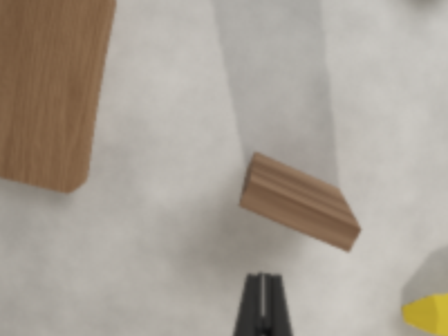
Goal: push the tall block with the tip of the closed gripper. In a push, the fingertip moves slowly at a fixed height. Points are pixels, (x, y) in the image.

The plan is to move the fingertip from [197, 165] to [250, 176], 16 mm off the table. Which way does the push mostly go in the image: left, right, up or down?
right

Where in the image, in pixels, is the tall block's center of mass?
[296, 196]

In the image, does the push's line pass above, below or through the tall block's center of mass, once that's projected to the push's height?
Through it

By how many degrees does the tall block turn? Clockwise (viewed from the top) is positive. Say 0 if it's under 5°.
0
